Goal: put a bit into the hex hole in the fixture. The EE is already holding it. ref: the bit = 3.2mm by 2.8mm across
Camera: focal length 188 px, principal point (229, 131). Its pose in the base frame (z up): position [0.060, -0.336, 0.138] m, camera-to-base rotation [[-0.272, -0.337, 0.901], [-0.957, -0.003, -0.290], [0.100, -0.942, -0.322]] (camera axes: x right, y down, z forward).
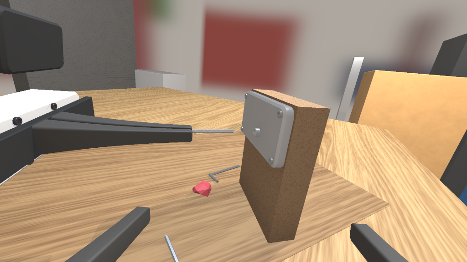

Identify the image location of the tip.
(233, 131)
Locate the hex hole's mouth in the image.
(254, 132)
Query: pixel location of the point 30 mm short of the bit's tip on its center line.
(197, 131)
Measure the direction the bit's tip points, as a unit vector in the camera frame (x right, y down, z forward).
[0.97, -0.01, 0.24]
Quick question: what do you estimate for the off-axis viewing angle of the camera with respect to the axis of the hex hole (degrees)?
68°
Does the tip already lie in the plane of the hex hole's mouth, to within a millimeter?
no
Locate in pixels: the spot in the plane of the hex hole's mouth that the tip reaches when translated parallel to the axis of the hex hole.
(253, 131)
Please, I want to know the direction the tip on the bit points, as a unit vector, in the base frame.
[-0.04, -1.00, 0.03]
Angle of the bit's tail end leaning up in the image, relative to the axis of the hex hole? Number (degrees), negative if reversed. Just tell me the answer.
-1
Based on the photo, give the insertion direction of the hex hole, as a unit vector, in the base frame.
[-0.04, -1.00, 0.00]
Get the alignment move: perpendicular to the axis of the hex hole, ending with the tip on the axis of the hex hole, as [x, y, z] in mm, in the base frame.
[-0.8, 0.0, -0.3]
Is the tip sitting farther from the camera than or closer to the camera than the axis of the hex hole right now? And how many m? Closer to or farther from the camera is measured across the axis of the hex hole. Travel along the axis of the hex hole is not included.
Unclear from this view: probably between 0.008 m closer and 0.003 m farther. A closer look or another angle would help.
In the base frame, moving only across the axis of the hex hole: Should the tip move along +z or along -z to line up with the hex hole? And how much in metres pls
0.000 m
